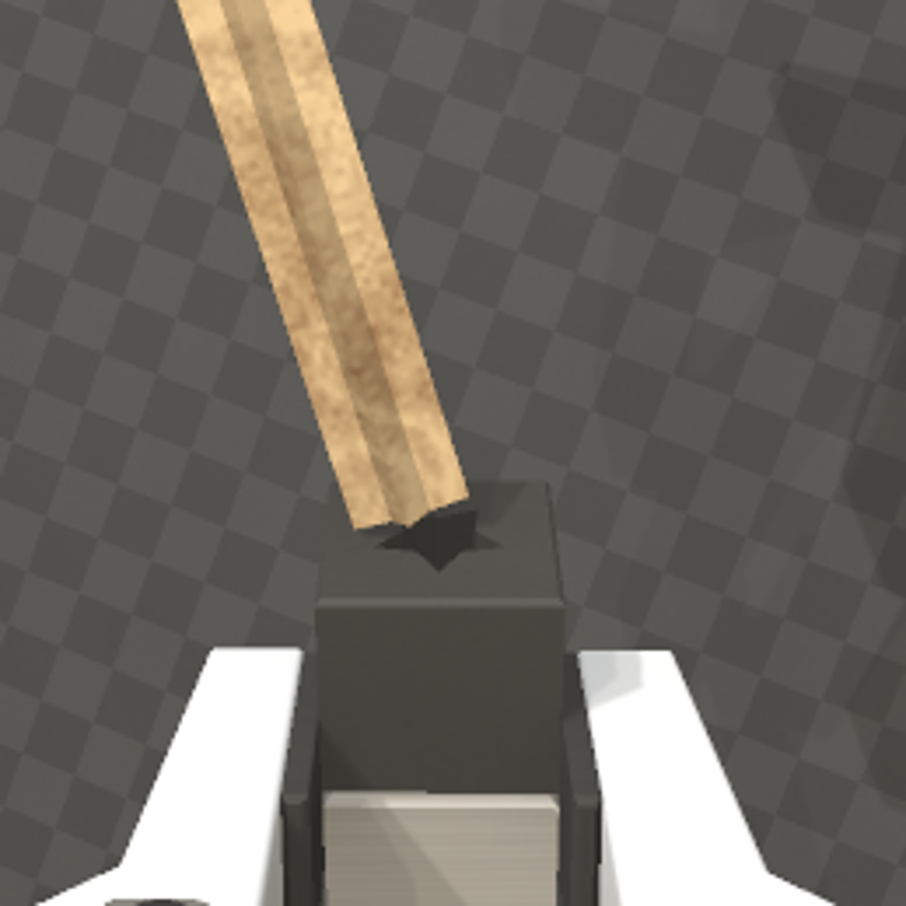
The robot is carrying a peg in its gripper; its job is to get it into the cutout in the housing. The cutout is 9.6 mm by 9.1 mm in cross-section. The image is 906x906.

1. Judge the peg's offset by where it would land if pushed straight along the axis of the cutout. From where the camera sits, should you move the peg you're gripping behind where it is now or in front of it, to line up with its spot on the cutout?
In front
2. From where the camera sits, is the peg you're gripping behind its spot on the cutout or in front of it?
Behind
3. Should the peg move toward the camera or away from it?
toward
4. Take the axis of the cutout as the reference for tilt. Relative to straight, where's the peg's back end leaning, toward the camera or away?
It's leaning away from the camera.
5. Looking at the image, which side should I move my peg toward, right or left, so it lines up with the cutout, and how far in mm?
Right, 1.9 mm
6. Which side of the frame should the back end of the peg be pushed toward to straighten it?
Right
